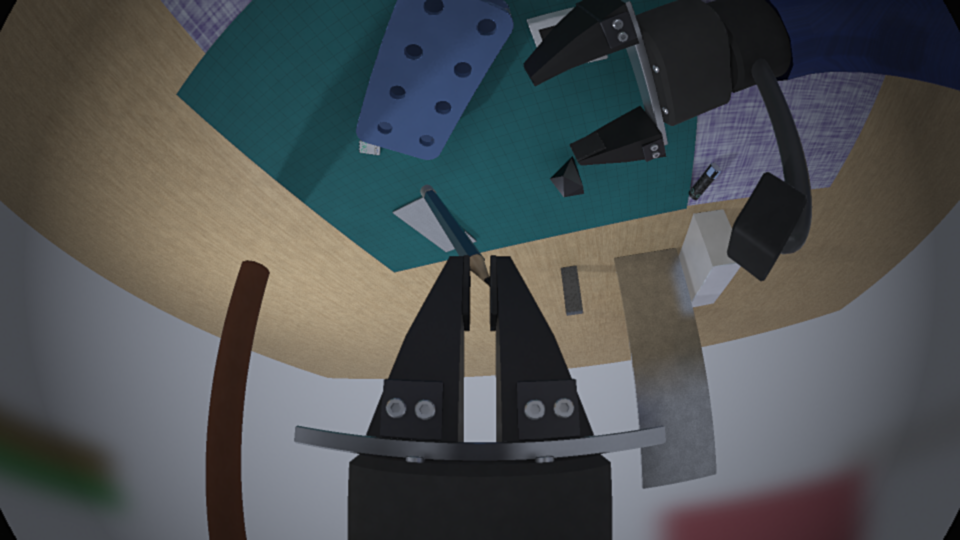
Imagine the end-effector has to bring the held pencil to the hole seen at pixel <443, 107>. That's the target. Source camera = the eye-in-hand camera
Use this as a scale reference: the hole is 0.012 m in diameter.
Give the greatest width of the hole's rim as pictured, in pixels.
16

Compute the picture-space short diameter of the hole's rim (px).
13

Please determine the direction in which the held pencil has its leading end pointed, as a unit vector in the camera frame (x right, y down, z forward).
[-0.34, -0.51, 0.79]

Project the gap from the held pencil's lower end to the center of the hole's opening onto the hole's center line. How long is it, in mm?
67 mm

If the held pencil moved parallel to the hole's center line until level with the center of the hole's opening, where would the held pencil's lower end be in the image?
(435, 126)

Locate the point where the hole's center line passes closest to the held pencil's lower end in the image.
(434, 170)

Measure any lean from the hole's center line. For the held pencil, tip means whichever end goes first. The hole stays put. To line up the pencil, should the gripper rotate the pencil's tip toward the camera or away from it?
Rotate the tip 32° toward the camera.

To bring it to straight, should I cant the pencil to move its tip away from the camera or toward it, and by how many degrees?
Tip toward the camera, 32°

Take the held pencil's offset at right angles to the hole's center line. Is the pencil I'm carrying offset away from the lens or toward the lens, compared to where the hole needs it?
It's offset away from the lens.

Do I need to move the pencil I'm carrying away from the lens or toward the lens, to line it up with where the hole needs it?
I need to move it toward the lens.
